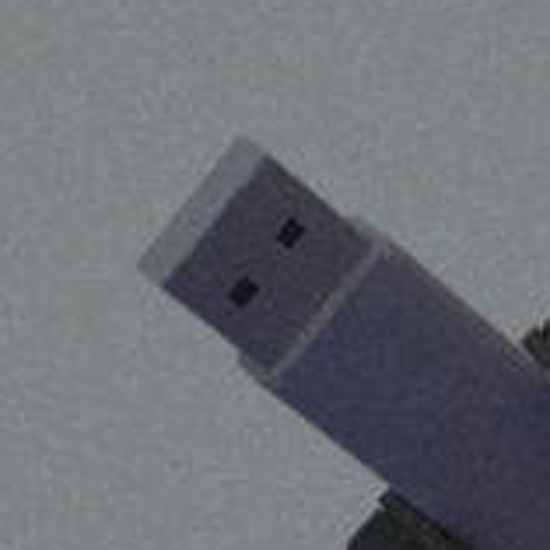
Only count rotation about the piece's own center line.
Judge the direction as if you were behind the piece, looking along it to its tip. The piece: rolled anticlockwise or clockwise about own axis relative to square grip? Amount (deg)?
5° clockwise
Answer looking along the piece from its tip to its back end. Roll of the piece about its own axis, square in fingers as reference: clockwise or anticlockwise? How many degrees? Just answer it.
5° anticlockwise
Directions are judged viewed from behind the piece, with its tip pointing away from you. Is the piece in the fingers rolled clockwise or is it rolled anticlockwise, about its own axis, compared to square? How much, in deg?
5° clockwise
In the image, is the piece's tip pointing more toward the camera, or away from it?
toward
